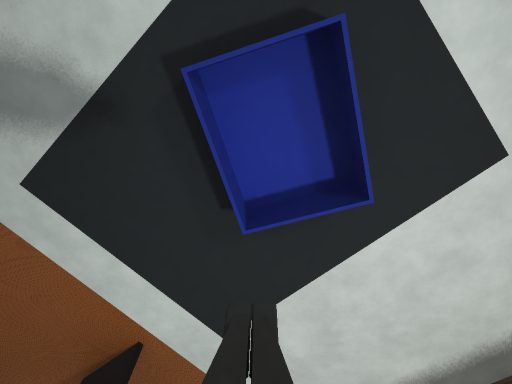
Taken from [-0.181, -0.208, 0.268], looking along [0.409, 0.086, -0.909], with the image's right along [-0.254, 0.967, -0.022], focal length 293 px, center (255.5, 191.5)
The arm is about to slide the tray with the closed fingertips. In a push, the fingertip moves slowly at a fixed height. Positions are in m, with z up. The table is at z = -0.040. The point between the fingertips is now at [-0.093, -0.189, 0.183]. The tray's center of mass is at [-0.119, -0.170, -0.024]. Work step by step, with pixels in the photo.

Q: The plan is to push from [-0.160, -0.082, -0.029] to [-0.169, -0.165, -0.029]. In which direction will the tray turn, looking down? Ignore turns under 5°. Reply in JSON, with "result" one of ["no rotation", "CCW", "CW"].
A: Center of mass: [283, 133]
Path: [380, 115] to [304, 83]
Looking along the push, its line passes 0.050 m right of the center of mass.
Pushing on the right turns it counterclockwise.
Answer: {"result": "CCW"}
